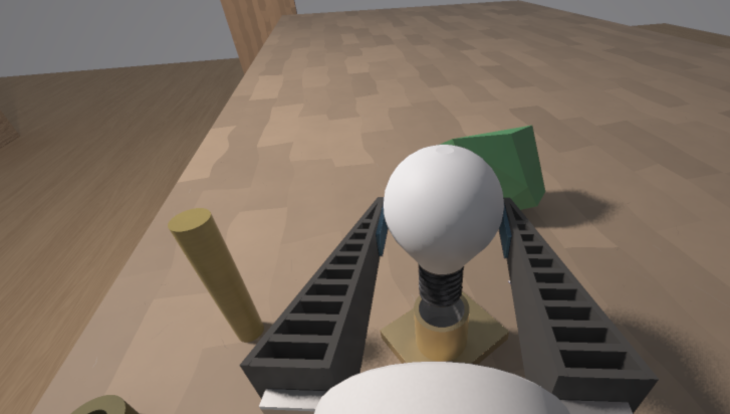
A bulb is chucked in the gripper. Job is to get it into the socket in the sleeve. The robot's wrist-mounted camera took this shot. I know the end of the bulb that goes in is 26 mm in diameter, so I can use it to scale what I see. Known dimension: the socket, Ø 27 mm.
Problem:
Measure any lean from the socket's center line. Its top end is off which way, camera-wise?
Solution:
Away from the camera.

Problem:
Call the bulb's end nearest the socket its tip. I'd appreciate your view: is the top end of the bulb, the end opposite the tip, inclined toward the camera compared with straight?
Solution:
No

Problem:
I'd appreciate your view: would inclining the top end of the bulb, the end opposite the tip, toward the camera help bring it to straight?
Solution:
Yes

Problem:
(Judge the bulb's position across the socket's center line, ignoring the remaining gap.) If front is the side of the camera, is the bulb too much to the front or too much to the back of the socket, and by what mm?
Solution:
Too much to the back, 5.8 mm.

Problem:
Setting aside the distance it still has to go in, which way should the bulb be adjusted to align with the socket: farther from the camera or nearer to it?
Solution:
Nearer

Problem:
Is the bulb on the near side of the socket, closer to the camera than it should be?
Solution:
No
